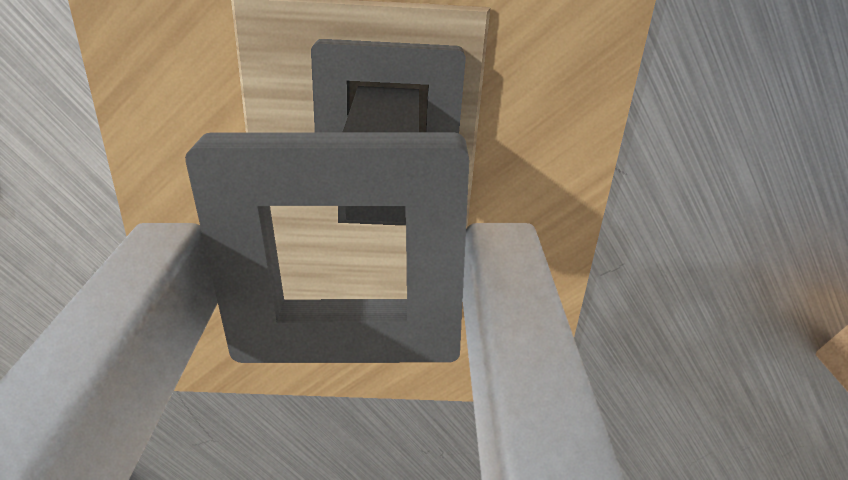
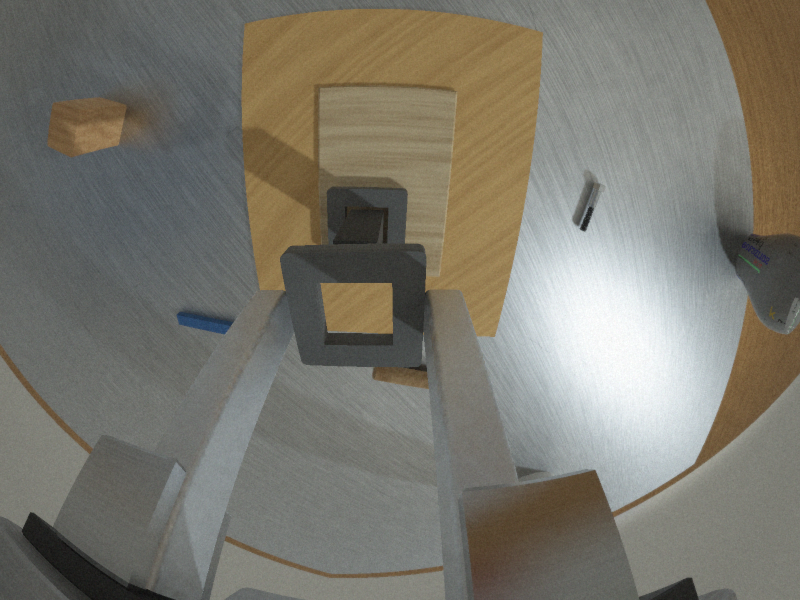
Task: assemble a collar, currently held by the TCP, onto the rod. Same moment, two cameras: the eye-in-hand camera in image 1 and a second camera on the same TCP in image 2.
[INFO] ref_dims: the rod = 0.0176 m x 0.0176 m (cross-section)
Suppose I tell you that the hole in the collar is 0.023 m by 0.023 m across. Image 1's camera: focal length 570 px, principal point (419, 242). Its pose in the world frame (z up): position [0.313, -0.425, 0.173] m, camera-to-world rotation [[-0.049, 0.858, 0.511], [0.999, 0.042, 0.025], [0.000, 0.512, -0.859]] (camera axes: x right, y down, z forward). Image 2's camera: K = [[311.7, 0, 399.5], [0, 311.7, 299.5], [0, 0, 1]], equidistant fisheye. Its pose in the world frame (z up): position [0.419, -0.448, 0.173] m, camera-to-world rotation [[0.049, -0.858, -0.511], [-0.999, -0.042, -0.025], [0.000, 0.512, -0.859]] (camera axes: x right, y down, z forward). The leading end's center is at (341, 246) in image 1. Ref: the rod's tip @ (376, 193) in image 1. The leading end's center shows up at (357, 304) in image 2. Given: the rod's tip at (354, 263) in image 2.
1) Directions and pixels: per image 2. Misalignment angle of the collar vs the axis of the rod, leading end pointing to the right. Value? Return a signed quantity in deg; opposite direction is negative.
0.2
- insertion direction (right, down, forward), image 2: [0.00, -0.51, 0.86]
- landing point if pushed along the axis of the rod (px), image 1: (356, 182)
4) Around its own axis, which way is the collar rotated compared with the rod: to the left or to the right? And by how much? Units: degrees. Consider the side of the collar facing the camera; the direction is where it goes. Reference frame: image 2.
left, 2.8°
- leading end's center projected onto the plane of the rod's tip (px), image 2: (365, 269)
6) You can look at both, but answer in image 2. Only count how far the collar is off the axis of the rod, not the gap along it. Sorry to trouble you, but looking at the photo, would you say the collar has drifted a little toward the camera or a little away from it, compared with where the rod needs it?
away
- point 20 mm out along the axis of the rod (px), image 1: (369, 240)
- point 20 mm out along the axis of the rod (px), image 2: (347, 287)
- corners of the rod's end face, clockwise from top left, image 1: (344, 163), (408, 166), (406, 222), (345, 219)
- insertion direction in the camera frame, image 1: [0.00, -0.51, 0.86]
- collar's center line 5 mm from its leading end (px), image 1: (338, 262)
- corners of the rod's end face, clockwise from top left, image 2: (337, 246), (371, 248), (371, 279), (338, 278)
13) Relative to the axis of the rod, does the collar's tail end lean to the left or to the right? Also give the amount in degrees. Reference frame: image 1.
right, 0.2°
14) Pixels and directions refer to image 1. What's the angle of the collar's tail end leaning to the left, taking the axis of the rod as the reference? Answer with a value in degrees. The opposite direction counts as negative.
-0.2
